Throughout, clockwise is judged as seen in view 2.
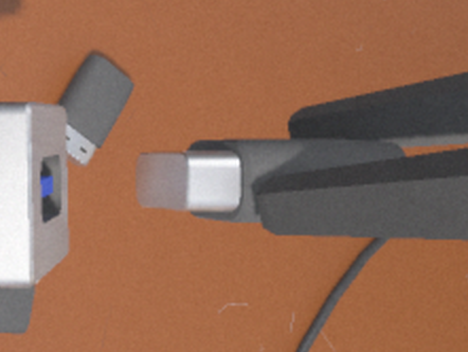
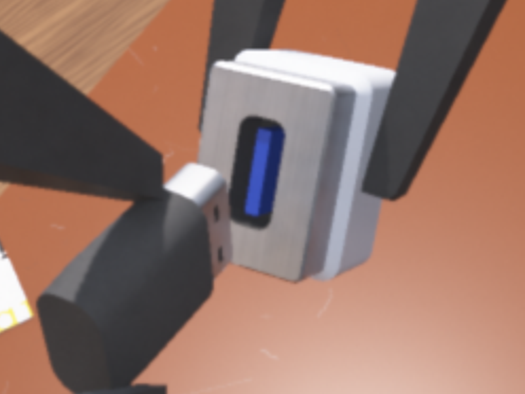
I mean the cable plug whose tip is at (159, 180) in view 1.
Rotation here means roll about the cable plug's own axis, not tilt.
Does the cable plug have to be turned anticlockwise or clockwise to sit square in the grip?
anticlockwise
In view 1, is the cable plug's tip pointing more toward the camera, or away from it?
toward
